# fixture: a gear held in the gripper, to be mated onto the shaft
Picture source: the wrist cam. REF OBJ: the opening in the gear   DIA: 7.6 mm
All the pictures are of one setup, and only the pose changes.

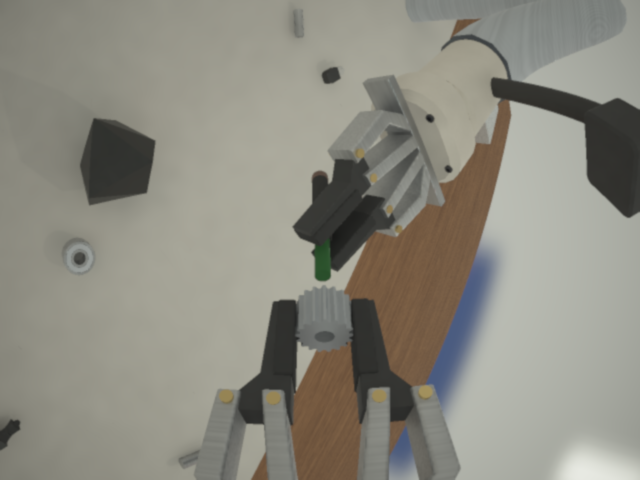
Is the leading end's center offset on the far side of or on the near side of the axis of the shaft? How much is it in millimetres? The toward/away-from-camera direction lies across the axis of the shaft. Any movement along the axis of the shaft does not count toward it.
0 mm
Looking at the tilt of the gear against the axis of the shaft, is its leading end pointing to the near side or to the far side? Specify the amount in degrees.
0 degrees
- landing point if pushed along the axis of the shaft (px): (322, 275)
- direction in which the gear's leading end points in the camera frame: [-0.01, -0.64, 0.77]

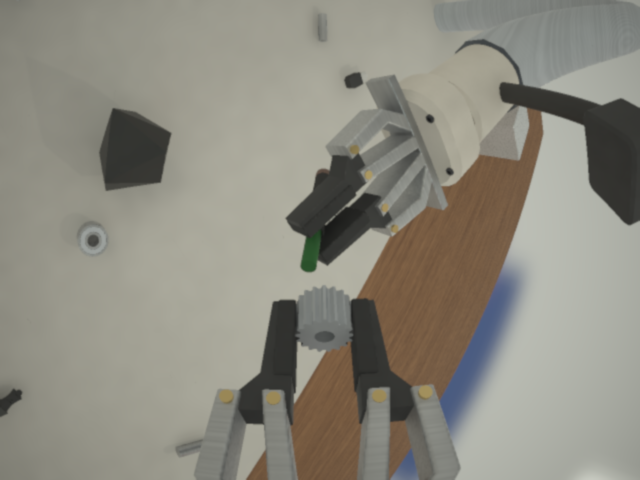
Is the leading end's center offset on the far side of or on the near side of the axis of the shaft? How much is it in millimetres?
far side, 1 mm
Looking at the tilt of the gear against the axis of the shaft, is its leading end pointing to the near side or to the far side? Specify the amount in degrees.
near side, 1 degree
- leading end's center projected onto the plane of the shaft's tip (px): (327, 270)
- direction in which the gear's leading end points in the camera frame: [-0.01, -0.64, 0.77]

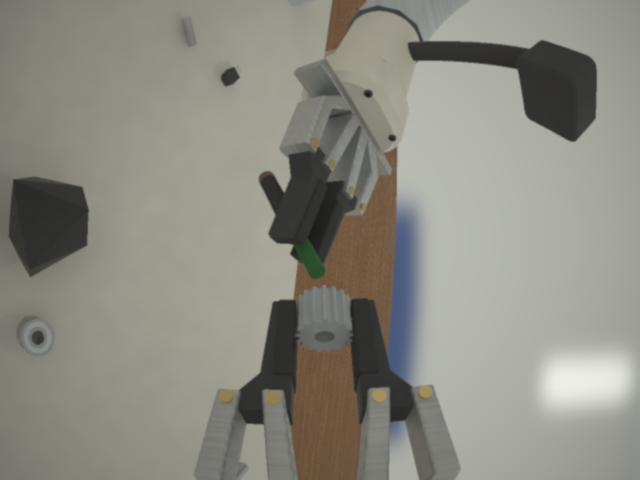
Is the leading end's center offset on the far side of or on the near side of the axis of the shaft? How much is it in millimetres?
far side, 2 mm
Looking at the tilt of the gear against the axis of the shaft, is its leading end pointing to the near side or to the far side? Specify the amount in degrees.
far side, 7 degrees
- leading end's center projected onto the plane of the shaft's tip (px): (311, 279)
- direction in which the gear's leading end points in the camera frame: [-0.01, -0.64, 0.77]

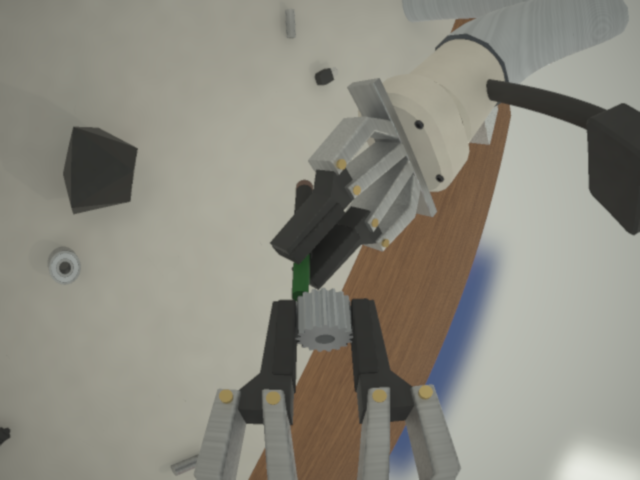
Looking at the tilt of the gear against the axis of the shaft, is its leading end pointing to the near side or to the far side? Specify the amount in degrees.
near side, 6 degrees
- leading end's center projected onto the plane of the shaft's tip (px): (322, 296)
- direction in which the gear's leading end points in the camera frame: [-0.04, -0.71, 0.70]

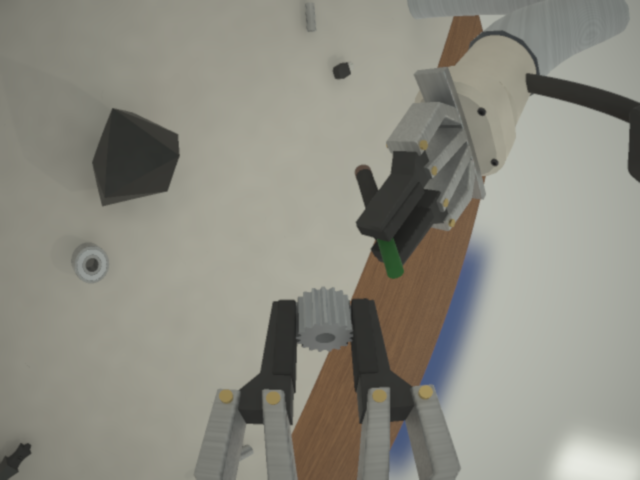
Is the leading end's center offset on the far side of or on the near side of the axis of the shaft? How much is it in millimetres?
far side, 1 mm
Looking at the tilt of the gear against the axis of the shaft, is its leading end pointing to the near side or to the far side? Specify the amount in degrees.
near side, 3 degrees
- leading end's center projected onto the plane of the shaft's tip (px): (321, 289)
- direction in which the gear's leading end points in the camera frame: [-0.05, -0.68, 0.73]

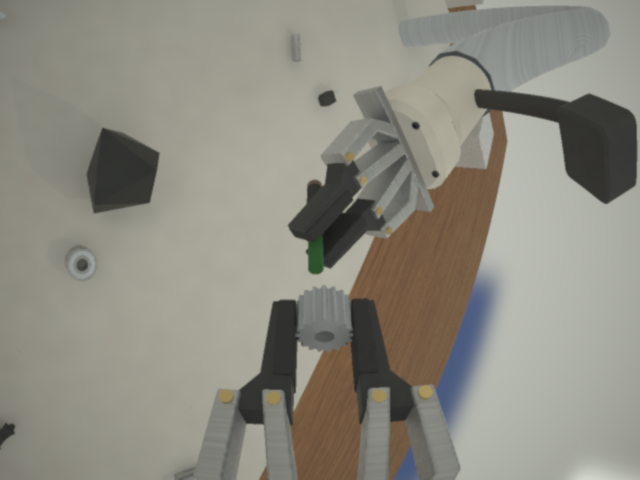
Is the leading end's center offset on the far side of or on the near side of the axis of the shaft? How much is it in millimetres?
near side, 1 mm
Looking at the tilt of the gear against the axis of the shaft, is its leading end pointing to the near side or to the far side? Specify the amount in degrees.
near side, 5 degrees
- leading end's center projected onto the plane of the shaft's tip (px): (322, 266)
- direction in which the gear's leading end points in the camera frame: [-0.01, -0.64, 0.77]

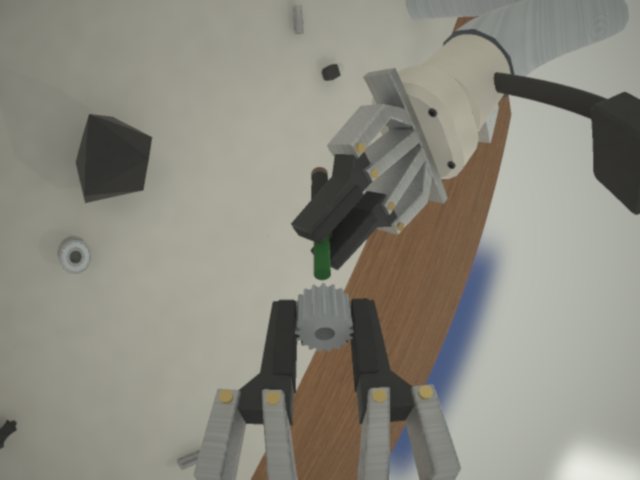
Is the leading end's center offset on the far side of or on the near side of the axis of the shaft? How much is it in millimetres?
far side, 4 mm
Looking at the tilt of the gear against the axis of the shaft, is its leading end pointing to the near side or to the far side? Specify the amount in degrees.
far side, 6 degrees
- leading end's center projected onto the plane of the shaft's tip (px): (322, 281)
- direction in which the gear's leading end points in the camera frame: [-0.03, -0.56, 0.83]

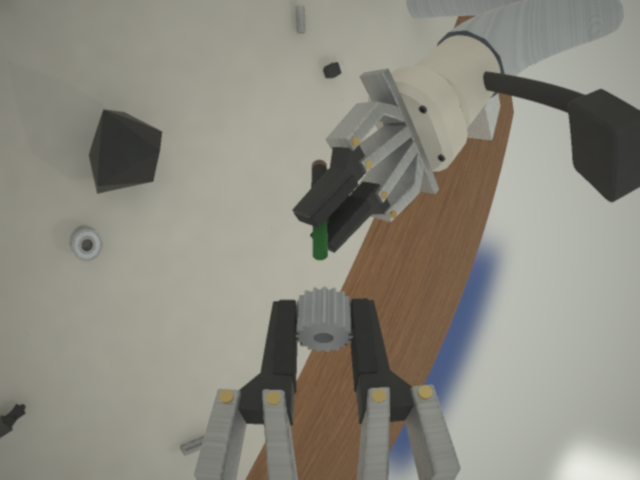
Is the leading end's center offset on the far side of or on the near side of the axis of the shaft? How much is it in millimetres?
0 mm
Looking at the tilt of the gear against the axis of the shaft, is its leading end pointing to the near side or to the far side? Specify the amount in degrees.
near side, 2 degrees
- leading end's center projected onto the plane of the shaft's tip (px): (323, 254)
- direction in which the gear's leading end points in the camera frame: [0.02, -0.68, 0.73]
